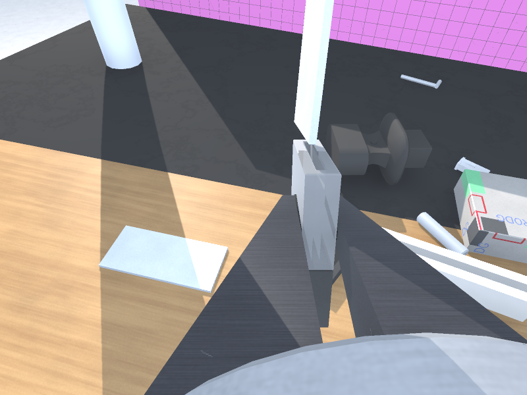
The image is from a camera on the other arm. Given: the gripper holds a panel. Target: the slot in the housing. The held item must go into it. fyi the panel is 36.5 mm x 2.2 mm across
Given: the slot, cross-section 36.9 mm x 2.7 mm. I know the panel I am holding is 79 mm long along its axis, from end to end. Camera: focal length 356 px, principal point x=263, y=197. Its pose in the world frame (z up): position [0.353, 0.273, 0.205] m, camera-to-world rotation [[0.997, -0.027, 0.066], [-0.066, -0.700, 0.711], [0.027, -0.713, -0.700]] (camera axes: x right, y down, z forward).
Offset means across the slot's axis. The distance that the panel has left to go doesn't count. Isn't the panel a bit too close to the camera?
No

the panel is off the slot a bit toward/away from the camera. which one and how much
away, 2.5 mm

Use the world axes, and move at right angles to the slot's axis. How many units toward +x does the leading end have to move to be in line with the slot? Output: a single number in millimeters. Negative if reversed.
3.2

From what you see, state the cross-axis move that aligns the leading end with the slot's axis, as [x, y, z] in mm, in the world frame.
[3.2, -2.9, 1.2]

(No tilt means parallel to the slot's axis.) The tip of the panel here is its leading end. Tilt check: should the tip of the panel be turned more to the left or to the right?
right

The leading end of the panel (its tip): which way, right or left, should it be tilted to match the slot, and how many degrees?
Right, 4°

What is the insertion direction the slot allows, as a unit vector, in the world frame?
[0.00, -0.38, -0.92]

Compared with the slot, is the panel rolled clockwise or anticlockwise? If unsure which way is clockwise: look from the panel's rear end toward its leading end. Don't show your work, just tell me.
anticlockwise

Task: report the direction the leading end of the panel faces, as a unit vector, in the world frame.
[-0.07, -0.37, -0.92]

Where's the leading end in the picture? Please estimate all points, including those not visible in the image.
x=303, y=132

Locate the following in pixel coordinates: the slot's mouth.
x=313, y=153

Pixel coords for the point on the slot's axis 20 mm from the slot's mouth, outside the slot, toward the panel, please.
x=316, y=94

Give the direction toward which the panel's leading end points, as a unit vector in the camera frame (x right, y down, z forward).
[-0.07, 0.92, 0.38]

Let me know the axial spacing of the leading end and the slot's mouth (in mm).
7.0 mm

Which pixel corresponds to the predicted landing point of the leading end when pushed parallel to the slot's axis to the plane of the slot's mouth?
x=302, y=151
